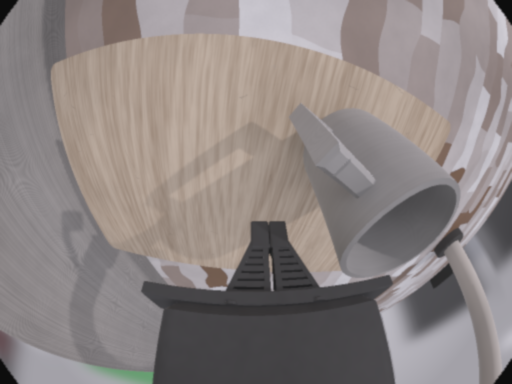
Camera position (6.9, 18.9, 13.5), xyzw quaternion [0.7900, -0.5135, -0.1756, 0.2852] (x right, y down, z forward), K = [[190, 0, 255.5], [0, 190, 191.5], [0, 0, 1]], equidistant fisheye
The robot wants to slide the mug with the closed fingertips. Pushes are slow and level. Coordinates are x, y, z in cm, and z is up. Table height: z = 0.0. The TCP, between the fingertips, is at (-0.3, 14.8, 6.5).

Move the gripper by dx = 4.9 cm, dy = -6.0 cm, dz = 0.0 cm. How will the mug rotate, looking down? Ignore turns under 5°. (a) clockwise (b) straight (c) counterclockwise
b

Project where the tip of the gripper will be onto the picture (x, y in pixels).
(389, 197)

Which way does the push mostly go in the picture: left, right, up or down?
right

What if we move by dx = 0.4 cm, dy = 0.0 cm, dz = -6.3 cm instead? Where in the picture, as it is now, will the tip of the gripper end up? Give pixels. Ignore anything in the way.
(264, 163)
